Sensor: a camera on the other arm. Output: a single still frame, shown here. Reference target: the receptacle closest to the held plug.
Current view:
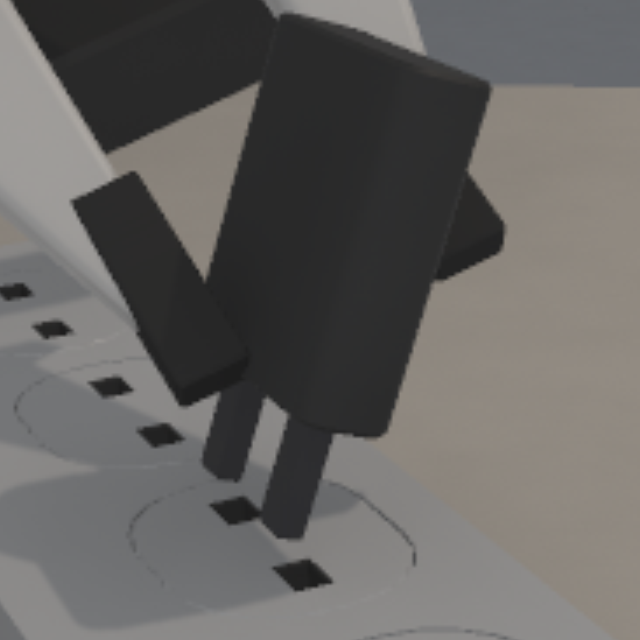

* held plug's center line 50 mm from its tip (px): [349, 154]
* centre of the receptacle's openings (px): [269, 541]
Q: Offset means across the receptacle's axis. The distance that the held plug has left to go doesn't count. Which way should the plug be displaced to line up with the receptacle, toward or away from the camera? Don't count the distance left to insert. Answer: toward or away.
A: toward
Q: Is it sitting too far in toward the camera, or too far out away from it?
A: Too far out away from it
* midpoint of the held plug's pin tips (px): [248, 502]
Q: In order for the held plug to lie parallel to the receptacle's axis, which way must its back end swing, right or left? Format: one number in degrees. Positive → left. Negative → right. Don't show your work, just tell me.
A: 19
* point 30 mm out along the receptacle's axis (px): [258, 338]
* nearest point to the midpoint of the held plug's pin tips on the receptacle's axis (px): [267, 518]
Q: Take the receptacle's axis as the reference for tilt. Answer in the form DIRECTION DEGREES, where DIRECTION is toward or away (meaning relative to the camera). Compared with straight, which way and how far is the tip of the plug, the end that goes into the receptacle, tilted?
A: toward 9
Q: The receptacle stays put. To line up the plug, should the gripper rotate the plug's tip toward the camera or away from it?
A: Rotate the tip 9° away from the camera.
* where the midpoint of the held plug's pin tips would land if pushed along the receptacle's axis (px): [249, 524]
